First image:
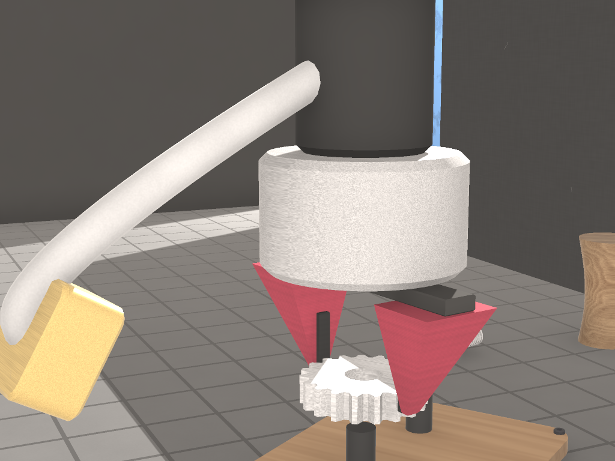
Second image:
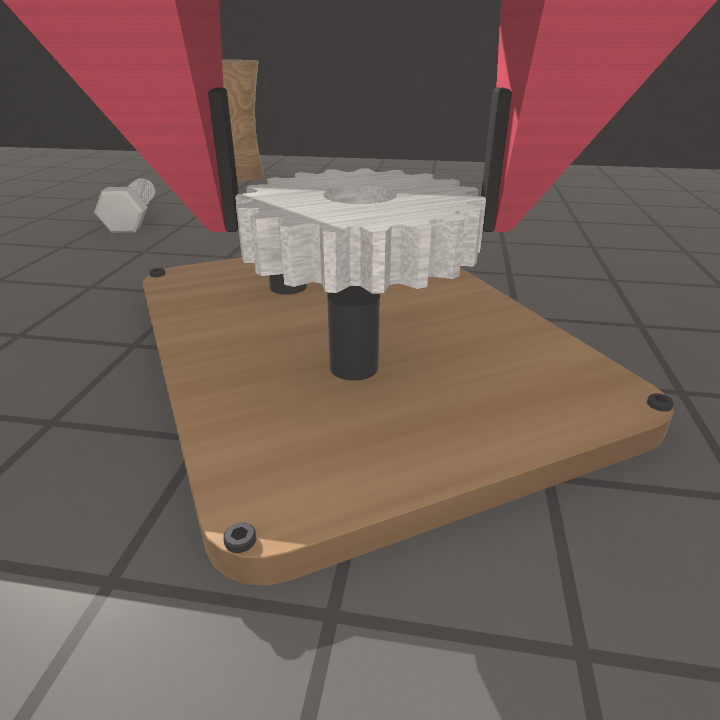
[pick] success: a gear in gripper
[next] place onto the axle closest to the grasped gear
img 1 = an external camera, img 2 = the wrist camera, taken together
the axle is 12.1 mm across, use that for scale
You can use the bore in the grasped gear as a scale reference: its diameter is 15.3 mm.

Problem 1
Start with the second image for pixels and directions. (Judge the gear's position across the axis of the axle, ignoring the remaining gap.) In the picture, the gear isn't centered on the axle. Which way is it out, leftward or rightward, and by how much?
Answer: Rightward, 1.5 mm
